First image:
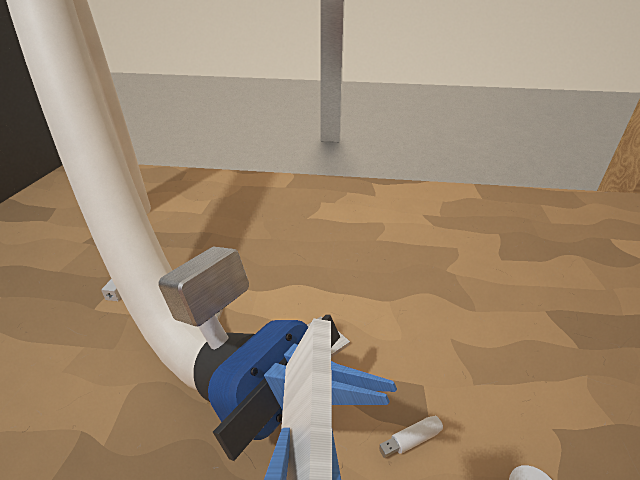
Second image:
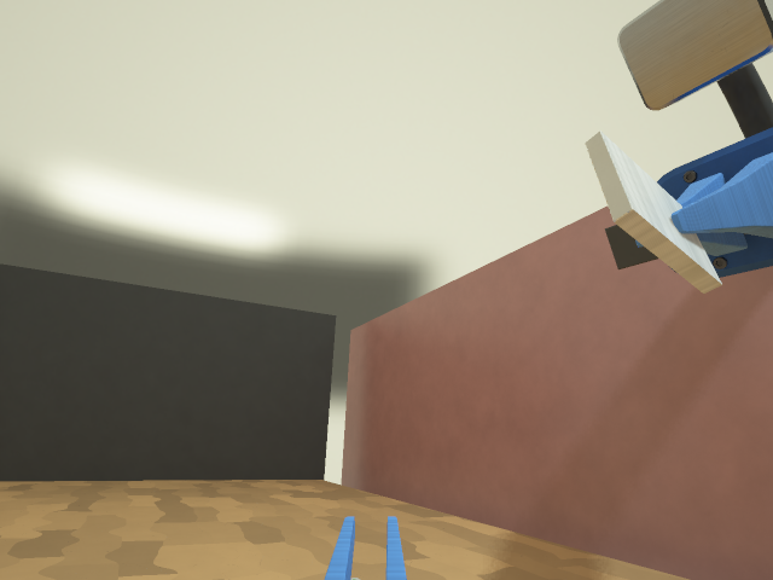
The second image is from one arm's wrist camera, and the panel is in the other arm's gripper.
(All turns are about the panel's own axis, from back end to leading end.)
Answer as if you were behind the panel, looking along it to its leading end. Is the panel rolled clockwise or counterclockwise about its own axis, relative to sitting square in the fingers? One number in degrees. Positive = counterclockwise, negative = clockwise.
-18.1
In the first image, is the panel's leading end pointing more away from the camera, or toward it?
Away
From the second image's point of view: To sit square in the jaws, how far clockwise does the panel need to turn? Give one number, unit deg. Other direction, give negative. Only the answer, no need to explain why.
18.1
